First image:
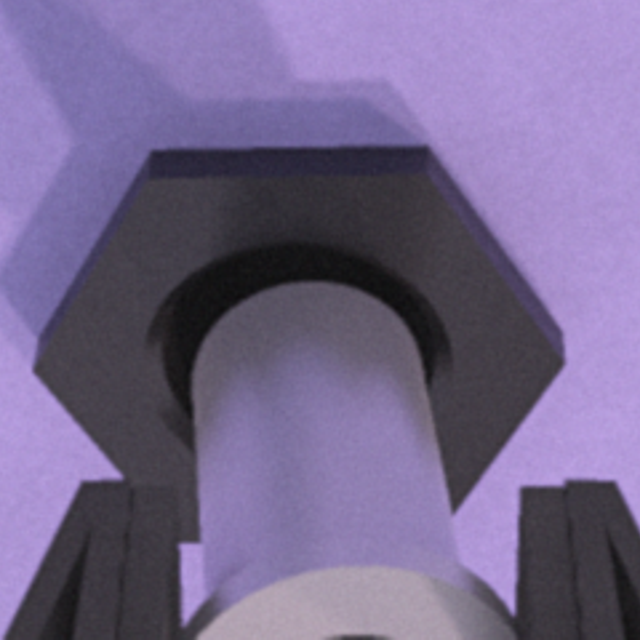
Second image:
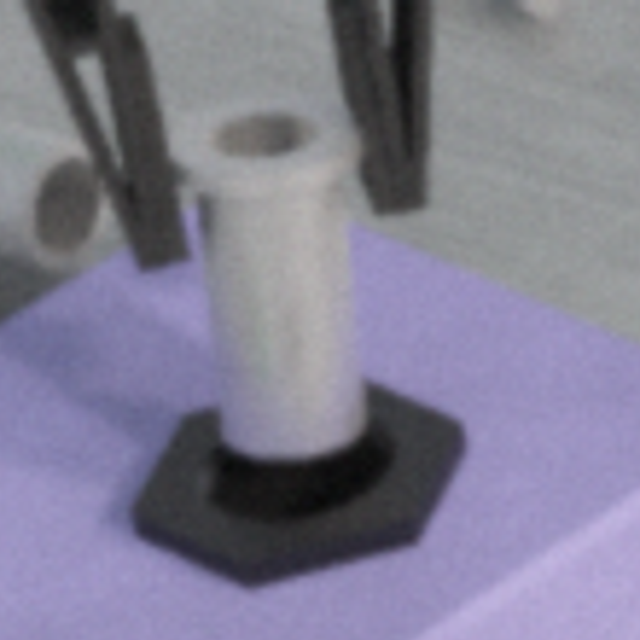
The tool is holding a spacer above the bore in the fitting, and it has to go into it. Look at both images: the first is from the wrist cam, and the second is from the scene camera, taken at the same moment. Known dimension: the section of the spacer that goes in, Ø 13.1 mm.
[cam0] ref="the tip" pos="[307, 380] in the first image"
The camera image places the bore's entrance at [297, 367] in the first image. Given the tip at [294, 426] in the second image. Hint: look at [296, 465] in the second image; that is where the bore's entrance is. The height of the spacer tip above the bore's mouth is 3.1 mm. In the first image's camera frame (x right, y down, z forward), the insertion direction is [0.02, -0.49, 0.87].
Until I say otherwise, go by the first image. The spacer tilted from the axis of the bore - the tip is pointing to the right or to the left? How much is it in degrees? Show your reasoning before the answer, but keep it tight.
Tip at [307, 380]
20 mm back along its center line: [336, 605]
If it were straight, that would be at [293, 638]
The difference has a component of 40.8 px to the right
At about 20.0 px/mm, that's 40.8 / 20.0 = 2.0 mm
Its rear end leans asin(2.0 / 20) = 6° that way, so its tip points to the left
Answer: 6 deg left
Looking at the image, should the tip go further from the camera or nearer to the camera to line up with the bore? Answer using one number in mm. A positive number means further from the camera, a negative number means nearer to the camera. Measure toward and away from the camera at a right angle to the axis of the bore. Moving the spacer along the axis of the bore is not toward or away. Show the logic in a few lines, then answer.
The first image: tip at [307, 380], bore at [297, 367]
The second image: tip at [294, 426], bore at [296, 465]
Let g be the gap along the axis, d the offset away from the first image's camera, and s the offset to the right in the first image
s ≈ 0.6 mm
In the first image it looks 0.7 mm out along the axis: 0.63 g + 0.77 d = 0.7
In the second image it looks 3.5 mm out along the axis: 0.85 g - 0.53 d = 3.5
Solving: g = 3.1 mm, d = -1.6 mm
Answer: 1.6
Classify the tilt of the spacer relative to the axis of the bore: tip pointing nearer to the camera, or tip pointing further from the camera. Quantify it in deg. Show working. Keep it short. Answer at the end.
If it were straight, the spacer would be seen about 40° from end-on
It's seen about 34° from end-on
Its rear end leans 40 - 34 = 6° nearer to the camera, so its tip points further from the camera
Answer: 6 deg further
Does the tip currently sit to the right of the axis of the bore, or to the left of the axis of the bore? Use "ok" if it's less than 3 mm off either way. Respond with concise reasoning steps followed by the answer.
Tip at [307, 380], bore at [297, 367]
Gap along the axis ≈ 3.1 mm
Pushed straight in, it lands at [309, 346]
Its miss has a component of 10.2 px to the right
Scale that way ≈ 17.12 px/mm
Offset = 10.2 / 17.12 = 0.6 mm
Answer: ok
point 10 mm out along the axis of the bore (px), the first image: [290, 484]
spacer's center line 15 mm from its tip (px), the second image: [277, 273]
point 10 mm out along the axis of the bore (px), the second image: [275, 372]
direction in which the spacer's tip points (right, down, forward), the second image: [0.05, 0.84, 0.54]
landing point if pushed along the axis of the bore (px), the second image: [300, 454]
